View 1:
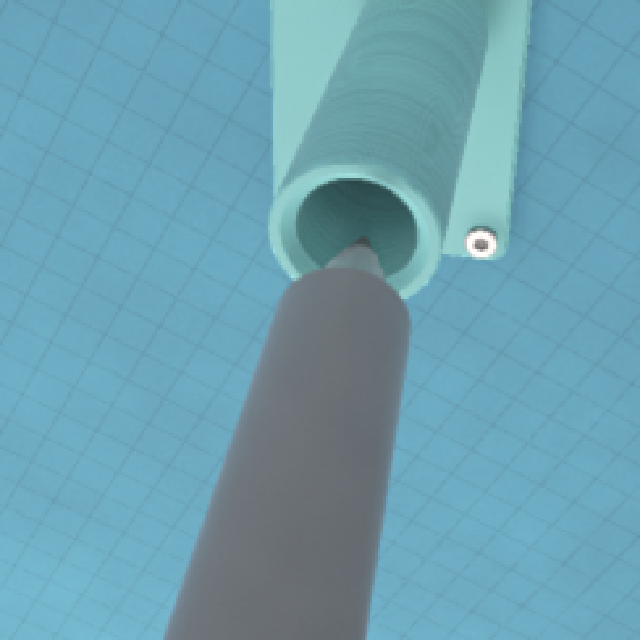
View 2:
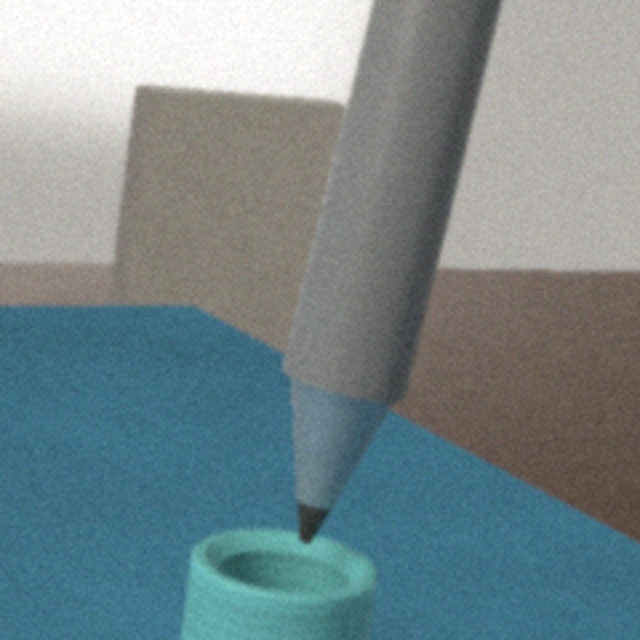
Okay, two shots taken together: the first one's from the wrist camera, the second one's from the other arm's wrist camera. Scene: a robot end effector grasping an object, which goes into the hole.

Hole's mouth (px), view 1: (354, 238)
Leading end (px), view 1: (363, 241)
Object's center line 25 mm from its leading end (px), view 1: (339, 341)
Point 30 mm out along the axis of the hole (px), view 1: (307, 378)
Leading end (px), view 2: (305, 541)
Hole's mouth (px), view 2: (285, 561)
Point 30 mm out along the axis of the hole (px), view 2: (315, 339)
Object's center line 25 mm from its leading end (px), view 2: (350, 358)
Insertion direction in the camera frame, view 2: [-0.13, 0.99, 0.08]
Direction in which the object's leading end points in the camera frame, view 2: [-0.24, 0.97, 0.02]
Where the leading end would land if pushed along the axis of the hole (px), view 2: (302, 562)
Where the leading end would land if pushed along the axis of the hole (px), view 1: (367, 230)

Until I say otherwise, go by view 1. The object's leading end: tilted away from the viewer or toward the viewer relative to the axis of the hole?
Away

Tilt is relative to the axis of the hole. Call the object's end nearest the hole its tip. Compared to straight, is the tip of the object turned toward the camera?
No

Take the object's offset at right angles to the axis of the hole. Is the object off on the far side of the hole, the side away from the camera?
No

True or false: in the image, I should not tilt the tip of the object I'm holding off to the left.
True

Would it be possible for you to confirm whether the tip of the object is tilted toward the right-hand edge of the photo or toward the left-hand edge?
It is tilted toward the left-hand edge.

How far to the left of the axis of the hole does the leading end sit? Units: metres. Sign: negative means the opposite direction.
-0.0013

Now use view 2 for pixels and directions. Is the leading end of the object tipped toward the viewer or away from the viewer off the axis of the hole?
Toward

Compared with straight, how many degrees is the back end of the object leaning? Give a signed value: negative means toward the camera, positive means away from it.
+3.3°

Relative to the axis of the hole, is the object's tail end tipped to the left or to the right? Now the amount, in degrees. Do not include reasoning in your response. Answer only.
Right, 6.1°
